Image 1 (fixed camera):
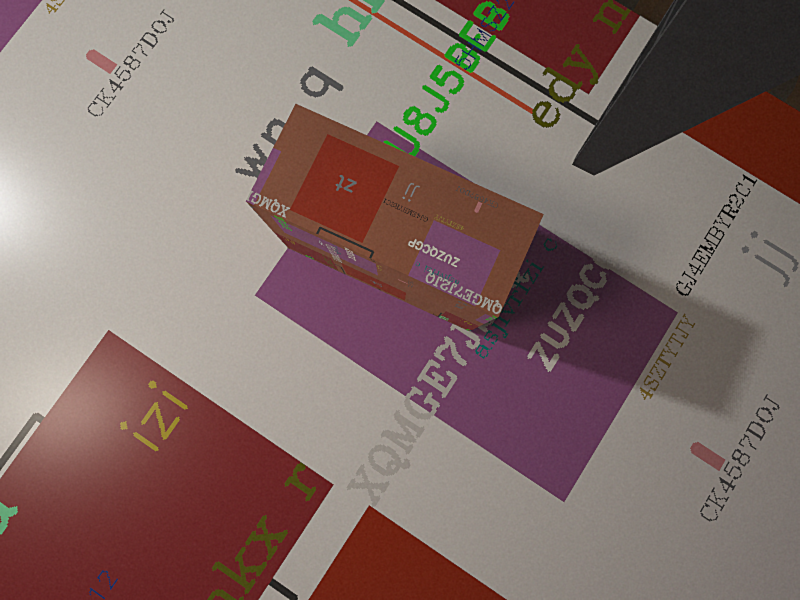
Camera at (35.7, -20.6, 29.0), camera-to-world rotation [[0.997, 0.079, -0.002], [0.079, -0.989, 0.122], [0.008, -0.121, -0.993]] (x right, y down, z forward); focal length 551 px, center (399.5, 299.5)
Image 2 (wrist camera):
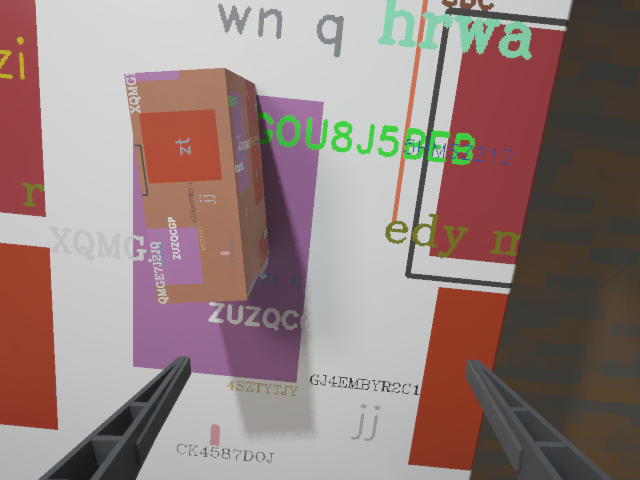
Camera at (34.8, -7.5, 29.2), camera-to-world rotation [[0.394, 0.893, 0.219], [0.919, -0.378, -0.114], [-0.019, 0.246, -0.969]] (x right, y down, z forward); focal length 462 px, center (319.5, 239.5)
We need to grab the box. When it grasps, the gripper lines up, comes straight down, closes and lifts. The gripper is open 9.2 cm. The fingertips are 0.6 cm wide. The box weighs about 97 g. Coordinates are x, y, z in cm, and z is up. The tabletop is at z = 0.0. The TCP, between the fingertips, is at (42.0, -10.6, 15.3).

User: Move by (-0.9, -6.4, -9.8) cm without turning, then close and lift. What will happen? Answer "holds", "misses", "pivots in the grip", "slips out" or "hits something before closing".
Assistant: misses

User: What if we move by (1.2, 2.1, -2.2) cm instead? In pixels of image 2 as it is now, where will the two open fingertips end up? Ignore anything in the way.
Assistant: (269, 343) and (510, 345)
